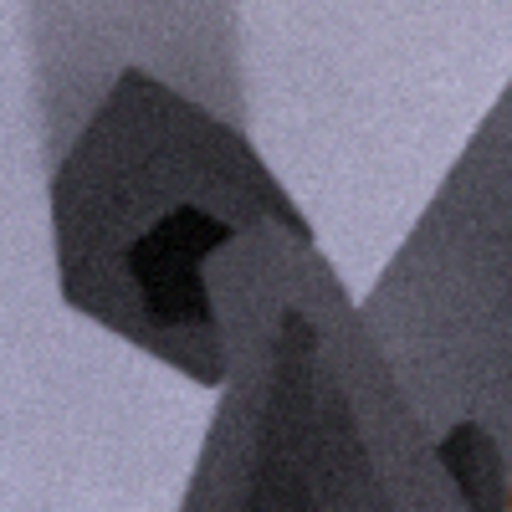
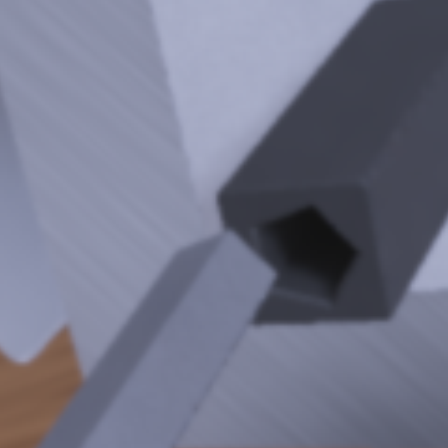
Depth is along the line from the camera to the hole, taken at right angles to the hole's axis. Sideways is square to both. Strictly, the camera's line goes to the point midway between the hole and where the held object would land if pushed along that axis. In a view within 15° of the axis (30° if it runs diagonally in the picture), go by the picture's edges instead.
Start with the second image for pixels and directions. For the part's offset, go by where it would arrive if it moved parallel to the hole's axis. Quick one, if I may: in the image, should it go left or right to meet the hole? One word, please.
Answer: right
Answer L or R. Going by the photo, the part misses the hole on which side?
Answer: L
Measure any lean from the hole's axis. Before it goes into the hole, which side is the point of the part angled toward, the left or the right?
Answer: It's angled toward the left.
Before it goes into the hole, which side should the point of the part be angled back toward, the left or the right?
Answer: It should be angled back toward the right.
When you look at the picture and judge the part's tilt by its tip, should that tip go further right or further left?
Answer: The tip should go further right.
